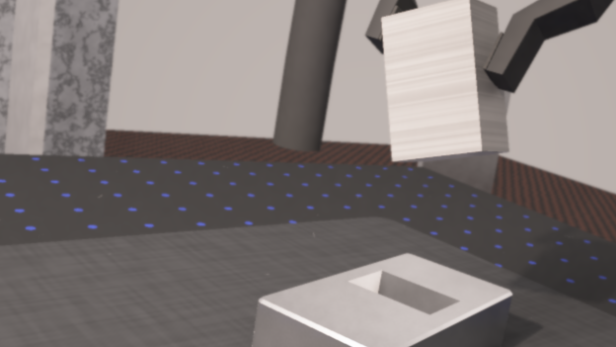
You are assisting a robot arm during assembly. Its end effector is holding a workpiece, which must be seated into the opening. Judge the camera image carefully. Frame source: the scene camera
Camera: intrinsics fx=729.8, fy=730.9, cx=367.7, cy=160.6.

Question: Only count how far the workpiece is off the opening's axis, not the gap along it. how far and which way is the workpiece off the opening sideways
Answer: 8.3 mm right
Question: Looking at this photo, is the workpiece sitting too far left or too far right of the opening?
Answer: It's sitting too far right.
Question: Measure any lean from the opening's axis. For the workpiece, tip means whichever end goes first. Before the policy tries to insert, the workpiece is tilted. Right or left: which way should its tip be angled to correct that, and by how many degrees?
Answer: Left, 15 degrees
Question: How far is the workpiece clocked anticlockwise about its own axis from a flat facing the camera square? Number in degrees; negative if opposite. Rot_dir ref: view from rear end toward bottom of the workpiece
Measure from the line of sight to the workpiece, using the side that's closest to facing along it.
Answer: -28
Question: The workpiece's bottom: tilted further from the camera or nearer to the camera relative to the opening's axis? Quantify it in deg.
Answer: Nearer, 13°
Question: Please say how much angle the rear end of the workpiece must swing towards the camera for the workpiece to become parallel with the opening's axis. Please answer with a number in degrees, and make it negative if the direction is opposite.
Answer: 13
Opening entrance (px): [404, 291]
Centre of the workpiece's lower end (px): [450, 156]
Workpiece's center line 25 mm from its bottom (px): [445, 91]
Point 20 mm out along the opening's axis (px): [412, 243]
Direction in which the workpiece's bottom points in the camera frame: [0.07, 1.00, -0.06]
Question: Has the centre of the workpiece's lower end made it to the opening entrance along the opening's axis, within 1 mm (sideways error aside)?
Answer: No
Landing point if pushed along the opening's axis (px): [424, 297]
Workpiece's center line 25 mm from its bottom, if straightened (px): [462, 91]
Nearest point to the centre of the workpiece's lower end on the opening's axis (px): [429, 151]
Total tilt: 19°
